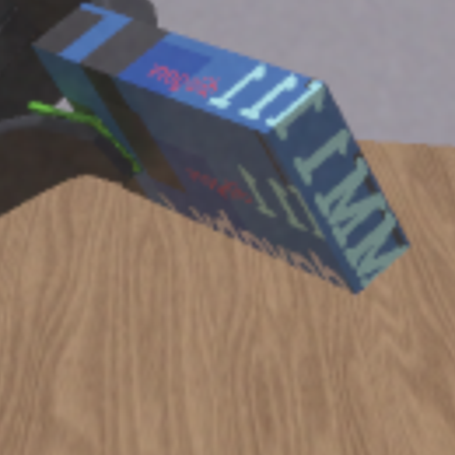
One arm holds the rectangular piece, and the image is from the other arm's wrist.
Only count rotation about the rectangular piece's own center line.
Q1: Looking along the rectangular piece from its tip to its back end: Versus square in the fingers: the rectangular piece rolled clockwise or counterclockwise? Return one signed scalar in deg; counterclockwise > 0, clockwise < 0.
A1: -9
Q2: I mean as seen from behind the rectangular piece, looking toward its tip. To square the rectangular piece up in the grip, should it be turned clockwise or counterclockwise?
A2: Clockwise
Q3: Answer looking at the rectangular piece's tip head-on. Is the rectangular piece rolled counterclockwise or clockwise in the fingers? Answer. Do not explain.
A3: Clockwise
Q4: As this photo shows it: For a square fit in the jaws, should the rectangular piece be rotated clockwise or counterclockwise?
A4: Counterclockwise
